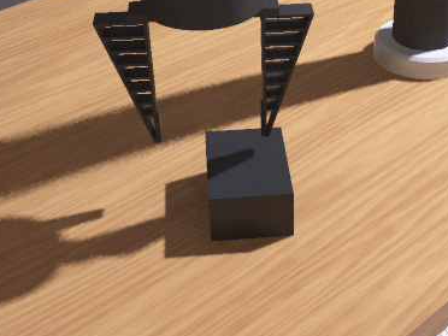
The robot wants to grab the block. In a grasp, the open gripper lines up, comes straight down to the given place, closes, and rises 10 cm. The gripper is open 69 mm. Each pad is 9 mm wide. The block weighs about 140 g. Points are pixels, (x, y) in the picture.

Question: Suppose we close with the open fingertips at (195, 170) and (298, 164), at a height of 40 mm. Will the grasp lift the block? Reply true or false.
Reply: false
